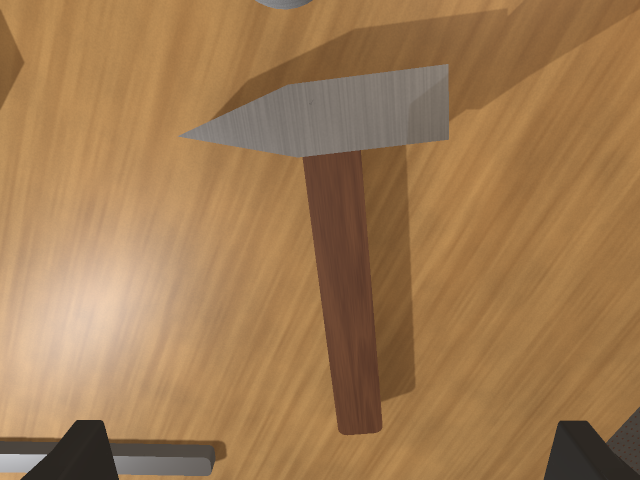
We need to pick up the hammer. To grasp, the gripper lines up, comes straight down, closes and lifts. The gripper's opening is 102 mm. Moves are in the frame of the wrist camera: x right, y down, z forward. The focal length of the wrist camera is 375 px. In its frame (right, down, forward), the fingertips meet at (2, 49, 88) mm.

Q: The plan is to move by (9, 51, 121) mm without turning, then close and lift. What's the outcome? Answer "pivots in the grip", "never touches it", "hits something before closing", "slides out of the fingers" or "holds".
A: pivots in the grip

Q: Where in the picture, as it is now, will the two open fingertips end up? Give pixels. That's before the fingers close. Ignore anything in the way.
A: (247, 419) and (431, 420)

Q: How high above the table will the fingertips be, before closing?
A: 10 mm
